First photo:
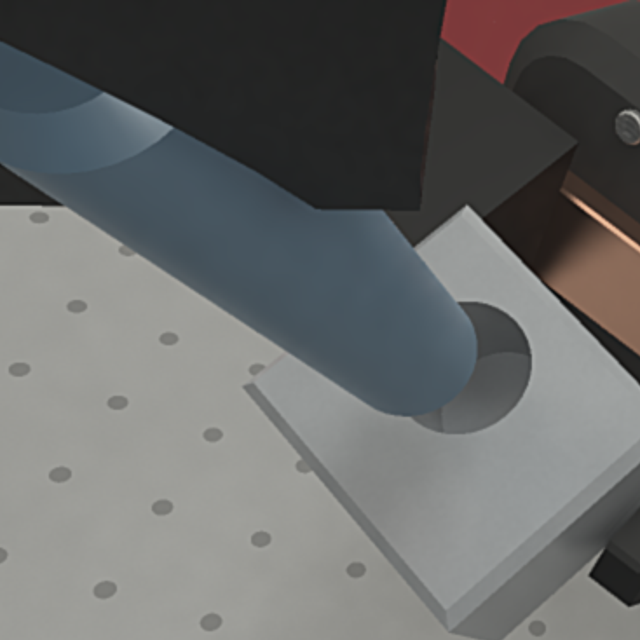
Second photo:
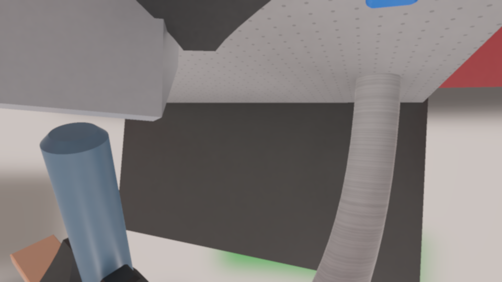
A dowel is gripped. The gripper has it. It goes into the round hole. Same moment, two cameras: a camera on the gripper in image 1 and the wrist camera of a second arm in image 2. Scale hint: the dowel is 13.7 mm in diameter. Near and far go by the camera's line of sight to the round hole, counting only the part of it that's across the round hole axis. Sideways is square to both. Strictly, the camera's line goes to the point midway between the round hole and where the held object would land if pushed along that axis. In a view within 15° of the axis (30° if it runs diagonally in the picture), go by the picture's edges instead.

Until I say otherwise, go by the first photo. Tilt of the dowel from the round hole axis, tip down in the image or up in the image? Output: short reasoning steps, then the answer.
Tip at (415, 357)
30 mm back along its center line: (284, 237)
If it were straight, that would be at (264, 212)
The difference has a component of 24.9 px down in the image
At about 12.41 px/mm, that's 24.9 / 12.41 = 2.0 mm
Its back end leans asin(2.0 / 30) = 4° that way, so its tip points up in the image
Answer: Up

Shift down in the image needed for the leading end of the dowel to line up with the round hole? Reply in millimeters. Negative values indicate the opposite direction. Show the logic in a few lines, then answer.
Tip at (415, 357), round hole at (461, 366)
Gap along the axis ≈ 11.1 mm
Pushed straight in, it lands at (451, 391)
Its miss has a component of 24.8 px down in the image
Scale that way ≈ 8.19 px/mm
Offset = 24.8 / 8.19 = 3.0 mm
Answer: -3.0

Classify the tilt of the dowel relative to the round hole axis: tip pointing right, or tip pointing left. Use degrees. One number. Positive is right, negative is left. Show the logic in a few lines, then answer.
Tip at (415, 357)
30 mm back along its center line: (284, 237)
If it were straight, that would be at (264, 212)
The difference has a component of 22.8 px right
At about 13.39 px/mm, that's 22.8 / 13.39 = 1.7 mm
Its back end leans asin(1.7 / 30) = 3° that way, so its tip points left
Answer: -3
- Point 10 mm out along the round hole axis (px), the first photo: (430, 334)
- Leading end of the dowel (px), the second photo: (73, 131)
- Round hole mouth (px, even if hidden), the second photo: (52, 86)
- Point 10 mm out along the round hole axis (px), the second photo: (59, 131)
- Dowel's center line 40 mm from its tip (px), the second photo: (103, 254)
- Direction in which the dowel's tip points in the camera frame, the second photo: [0.07, -0.88, -0.47]
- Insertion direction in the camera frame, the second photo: [0.16, -0.88, -0.45]
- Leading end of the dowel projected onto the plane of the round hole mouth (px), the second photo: (67, 83)
